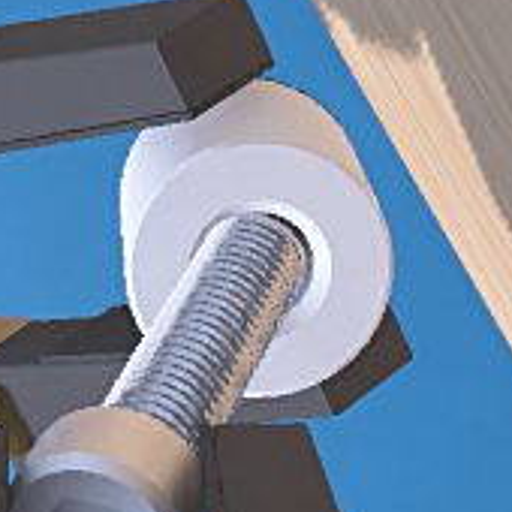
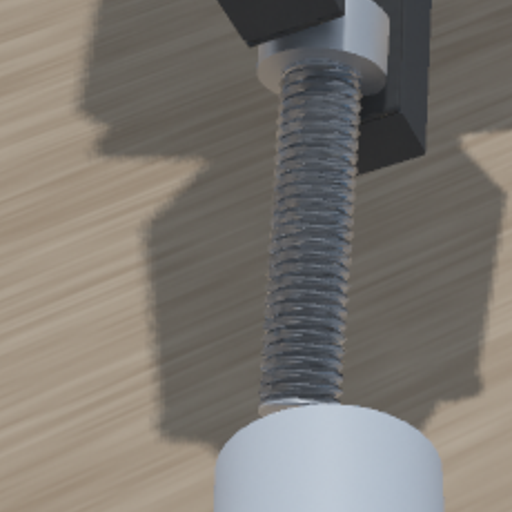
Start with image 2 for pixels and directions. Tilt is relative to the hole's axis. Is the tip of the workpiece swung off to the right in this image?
No.

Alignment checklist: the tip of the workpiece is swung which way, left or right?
left

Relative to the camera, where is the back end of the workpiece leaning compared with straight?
Toward the camera

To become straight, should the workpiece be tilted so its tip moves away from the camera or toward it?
It should be tilted so its tip moves toward the camera.

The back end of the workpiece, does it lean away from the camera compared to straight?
No

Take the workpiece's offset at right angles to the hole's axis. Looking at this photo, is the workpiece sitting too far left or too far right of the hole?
It's sitting too far left.

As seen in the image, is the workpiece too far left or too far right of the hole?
Too far left
